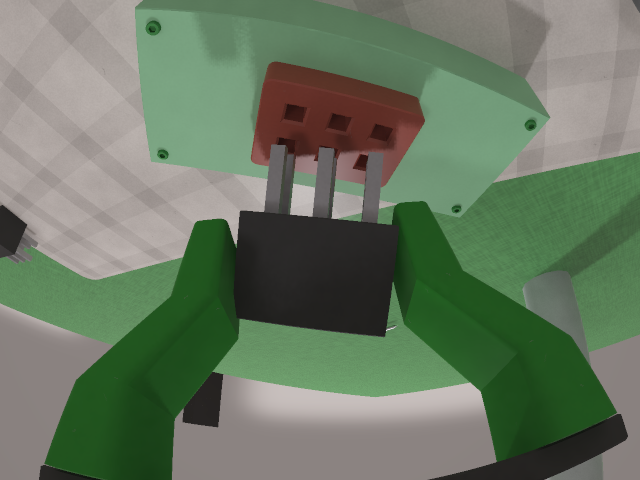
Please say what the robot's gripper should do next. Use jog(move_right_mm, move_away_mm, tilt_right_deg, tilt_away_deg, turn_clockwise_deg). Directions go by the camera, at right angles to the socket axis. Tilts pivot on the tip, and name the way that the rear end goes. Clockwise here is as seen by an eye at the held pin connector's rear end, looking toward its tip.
jog(1.1, 0.5, 5, -35, 18)
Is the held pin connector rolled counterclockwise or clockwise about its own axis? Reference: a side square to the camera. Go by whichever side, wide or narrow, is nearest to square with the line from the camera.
Counterclockwise
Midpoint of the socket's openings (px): [333, 140]
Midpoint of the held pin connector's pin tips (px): [328, 154]
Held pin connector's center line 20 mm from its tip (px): [321, 229]
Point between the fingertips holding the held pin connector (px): [313, 241]
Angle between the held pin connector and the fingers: 48°
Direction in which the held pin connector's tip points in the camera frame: [0.10, -0.99, -0.07]
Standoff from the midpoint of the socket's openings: 6.1 mm
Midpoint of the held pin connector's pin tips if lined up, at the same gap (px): [333, 155]
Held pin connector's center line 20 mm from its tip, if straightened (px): [328, 215]
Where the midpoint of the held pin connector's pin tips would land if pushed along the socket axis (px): [329, 139]
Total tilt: 35°
